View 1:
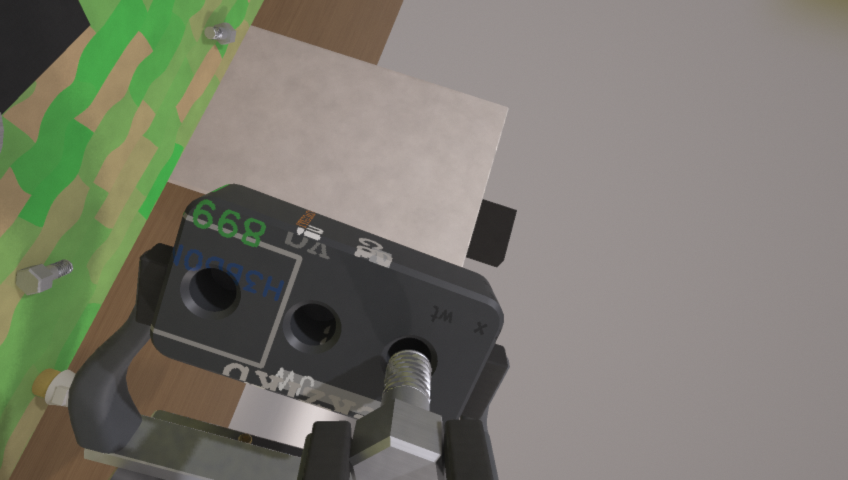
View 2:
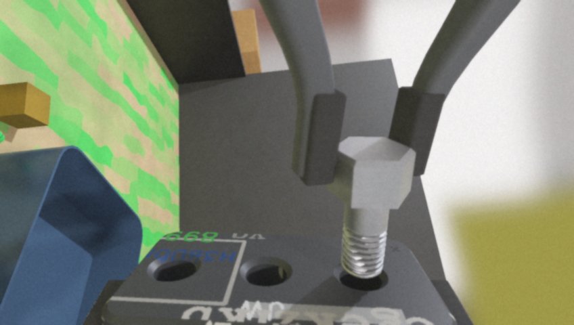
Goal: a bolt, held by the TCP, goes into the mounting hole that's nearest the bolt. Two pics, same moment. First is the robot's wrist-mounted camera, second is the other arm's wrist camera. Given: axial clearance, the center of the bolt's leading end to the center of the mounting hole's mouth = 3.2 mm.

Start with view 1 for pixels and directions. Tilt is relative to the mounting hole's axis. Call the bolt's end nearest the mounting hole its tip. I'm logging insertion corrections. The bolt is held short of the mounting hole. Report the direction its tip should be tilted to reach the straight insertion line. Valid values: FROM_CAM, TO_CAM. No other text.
FROM_CAM
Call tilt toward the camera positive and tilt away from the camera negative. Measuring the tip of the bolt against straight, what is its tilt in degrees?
+7.6°
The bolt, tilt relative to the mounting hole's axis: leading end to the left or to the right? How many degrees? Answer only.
5.0° right
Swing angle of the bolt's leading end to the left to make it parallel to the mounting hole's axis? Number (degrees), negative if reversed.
5.0
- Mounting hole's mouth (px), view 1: (409, 361)
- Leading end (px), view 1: (409, 367)
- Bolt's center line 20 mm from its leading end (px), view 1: (403, 422)
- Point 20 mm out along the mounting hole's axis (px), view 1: (410, 404)
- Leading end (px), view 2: (361, 264)
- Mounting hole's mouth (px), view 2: (360, 274)
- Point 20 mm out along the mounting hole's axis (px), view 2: (365, 210)
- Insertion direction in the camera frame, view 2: [-0.01, 0.97, 0.24]
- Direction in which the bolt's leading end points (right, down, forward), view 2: [0.02, 0.92, 0.39]
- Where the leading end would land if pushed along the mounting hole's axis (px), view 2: (360, 274)
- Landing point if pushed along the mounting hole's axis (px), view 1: (409, 361)
